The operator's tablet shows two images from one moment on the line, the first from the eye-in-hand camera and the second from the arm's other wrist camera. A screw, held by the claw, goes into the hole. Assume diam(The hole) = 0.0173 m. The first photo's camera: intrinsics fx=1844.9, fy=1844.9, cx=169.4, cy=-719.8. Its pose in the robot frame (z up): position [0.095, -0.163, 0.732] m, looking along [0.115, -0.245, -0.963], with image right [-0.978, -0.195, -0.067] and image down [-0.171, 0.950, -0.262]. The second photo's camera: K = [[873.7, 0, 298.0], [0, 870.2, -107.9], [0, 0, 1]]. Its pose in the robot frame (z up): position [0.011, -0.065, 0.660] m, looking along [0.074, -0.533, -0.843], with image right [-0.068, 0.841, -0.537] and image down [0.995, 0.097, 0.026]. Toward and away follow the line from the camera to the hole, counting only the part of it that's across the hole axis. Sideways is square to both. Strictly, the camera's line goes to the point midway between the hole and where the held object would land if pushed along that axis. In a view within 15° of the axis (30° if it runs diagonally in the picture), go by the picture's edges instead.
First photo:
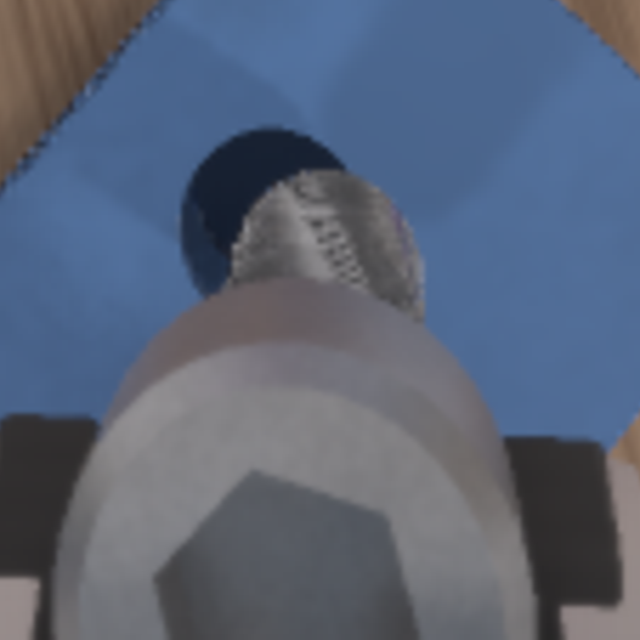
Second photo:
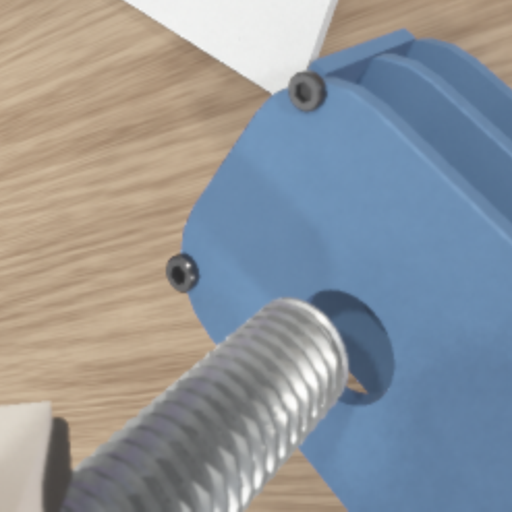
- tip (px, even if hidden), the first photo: (328, 266)
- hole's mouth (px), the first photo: (273, 230)
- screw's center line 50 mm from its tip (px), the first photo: (303, 492)
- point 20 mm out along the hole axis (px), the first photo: (269, 287)
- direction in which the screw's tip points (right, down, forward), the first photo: [0.11, 0.24, 0.96]
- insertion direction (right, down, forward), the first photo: [0.07, 0.26, 0.96]
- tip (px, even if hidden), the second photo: (302, 350)
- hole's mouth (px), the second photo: (343, 347)
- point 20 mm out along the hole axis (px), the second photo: (268, 417)
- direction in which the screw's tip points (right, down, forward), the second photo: [0.52, -0.07, 0.85]
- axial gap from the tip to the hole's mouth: 11.3 mm
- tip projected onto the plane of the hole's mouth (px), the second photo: (341, 315)
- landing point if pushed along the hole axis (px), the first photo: (326, 234)
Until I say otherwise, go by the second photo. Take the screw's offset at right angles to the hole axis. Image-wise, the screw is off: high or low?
High
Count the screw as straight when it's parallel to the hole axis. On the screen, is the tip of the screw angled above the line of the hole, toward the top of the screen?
Yes
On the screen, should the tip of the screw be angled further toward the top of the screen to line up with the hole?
No
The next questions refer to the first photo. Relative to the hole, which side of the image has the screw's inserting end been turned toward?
Right
